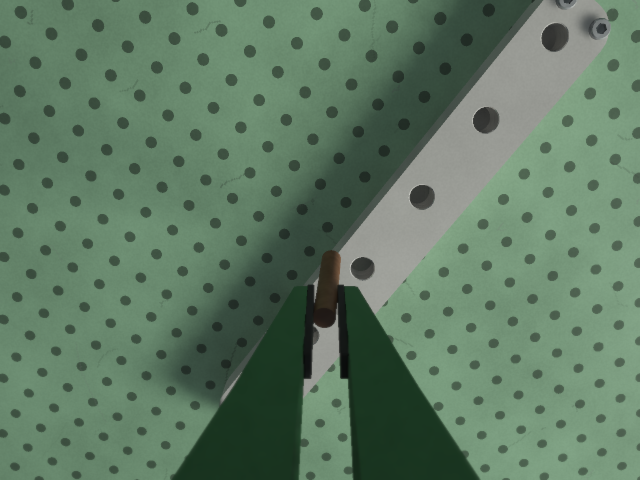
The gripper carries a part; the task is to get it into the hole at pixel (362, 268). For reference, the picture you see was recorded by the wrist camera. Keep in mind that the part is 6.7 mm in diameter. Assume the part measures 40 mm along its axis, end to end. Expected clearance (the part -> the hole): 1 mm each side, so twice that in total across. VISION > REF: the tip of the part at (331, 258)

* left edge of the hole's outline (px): (350, 270)
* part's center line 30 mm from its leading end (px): (326, 301)
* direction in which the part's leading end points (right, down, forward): [0.06, -0.41, 0.91]
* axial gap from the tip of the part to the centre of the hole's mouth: 1.1 cm
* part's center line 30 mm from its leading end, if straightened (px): (332, 288)
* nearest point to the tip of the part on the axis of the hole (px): (364, 278)
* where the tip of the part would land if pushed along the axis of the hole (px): (331, 249)

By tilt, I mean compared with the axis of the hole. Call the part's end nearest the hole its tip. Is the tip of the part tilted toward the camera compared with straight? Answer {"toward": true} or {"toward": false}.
{"toward": true}

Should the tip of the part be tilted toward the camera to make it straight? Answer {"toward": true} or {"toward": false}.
{"toward": false}

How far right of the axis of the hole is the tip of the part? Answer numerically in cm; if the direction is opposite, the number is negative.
-1.1

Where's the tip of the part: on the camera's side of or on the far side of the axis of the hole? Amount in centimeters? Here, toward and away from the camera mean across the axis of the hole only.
camera's side, 0.9 cm
